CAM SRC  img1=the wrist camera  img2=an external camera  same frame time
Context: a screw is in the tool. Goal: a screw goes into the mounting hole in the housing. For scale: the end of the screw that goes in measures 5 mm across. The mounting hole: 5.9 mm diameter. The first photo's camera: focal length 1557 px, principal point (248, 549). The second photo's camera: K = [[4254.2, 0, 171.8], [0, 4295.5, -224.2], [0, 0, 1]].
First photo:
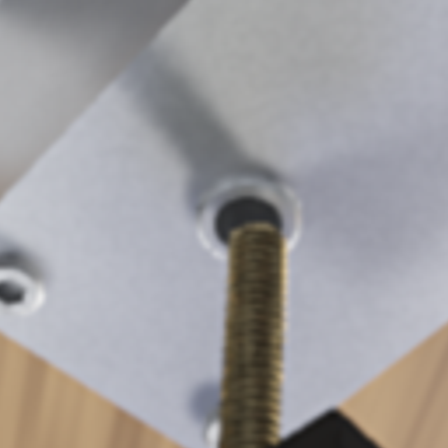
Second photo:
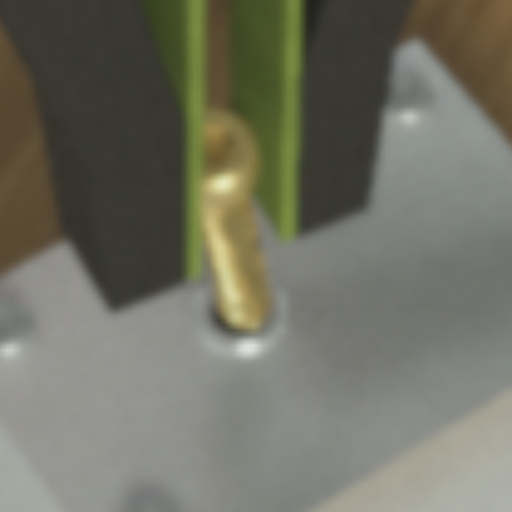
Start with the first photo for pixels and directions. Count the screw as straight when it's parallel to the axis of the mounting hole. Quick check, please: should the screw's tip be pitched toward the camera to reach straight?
No
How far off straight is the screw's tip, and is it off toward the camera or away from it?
12°, toward the camera
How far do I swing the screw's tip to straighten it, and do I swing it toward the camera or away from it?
12°, away from the camera
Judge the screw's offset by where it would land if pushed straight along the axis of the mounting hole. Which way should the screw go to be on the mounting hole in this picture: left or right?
left
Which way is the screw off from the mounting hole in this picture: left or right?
right
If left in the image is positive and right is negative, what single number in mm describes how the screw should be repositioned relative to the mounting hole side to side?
+0.9 mm
